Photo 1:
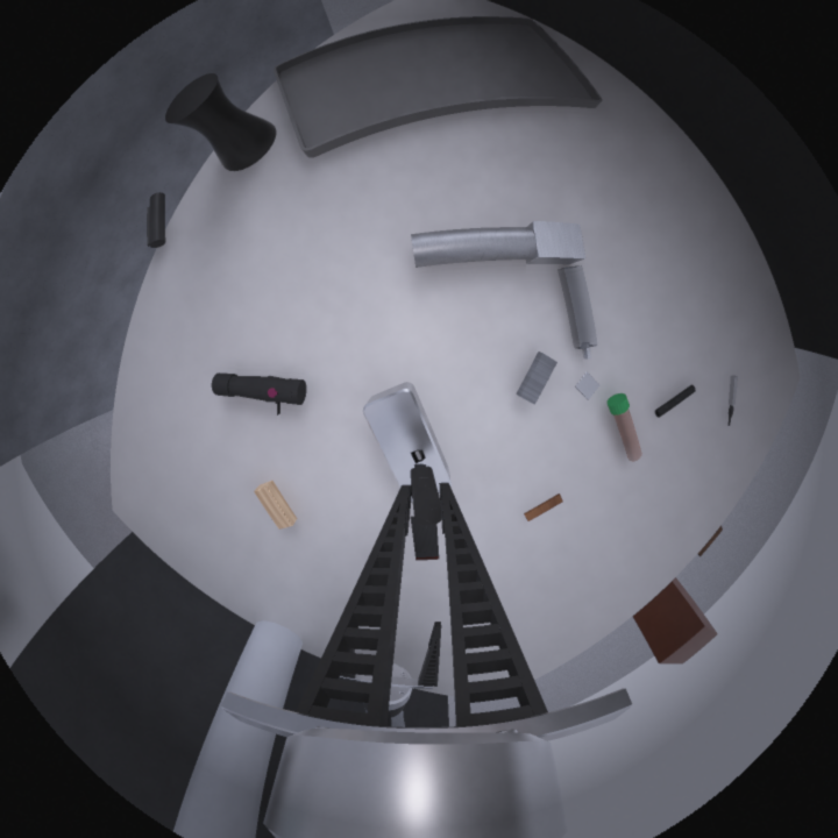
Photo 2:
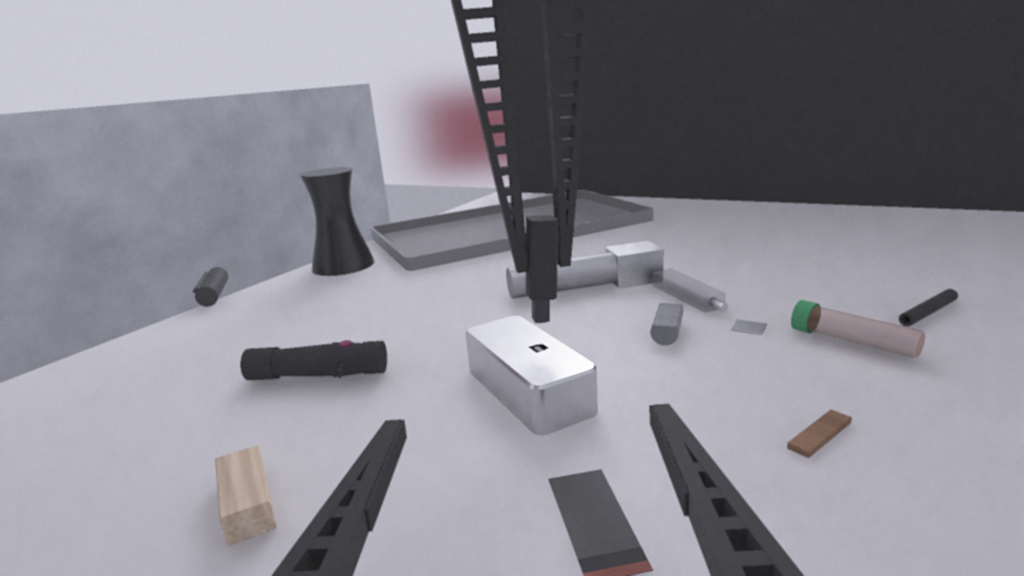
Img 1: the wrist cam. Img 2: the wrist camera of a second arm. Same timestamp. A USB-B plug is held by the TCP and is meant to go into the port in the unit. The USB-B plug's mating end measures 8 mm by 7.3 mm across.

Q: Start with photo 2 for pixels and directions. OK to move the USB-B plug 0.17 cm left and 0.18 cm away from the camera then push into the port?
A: Not yet. Tilt the USB-B plug's rear end 4° left and 4° toward the camera, pivoting on its tip. Twist it 18° counterclockwise, as seen from its rear end. Then make that move, and push it straight in.

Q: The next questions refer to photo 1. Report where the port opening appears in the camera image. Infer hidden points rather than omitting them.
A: (418, 456)

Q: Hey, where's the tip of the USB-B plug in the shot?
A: (420, 469)

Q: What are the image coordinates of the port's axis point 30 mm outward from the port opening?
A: (417, 478)

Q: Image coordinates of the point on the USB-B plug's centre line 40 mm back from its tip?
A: (426, 503)

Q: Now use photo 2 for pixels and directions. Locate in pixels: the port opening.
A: (539, 347)

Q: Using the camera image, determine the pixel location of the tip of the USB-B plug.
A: (540, 320)

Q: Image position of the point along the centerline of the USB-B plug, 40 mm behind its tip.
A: (541, 236)

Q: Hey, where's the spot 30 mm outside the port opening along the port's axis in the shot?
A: (535, 289)

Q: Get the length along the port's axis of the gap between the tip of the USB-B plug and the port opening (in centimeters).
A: 1.49 cm

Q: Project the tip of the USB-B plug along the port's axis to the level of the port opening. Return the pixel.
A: (542, 349)

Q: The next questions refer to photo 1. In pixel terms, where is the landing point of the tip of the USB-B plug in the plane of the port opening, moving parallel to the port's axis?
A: (420, 458)

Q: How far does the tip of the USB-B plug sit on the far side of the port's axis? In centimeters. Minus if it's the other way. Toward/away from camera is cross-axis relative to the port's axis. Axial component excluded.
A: 0.20
